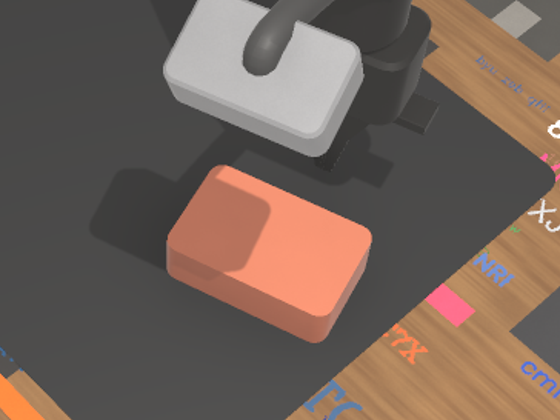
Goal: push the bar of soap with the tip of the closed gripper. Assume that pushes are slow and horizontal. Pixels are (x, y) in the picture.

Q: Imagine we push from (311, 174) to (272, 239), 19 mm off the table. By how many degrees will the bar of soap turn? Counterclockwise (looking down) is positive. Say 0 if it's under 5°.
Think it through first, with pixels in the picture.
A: In the picture, it goes mostly down.
The center of mass is at (267, 252). Projected to the push's height, it's at (268, 244).
The push's line passes through the center of mass.
Pushing down, through the center of mass, slides it with almost no turn.
Answer: 0
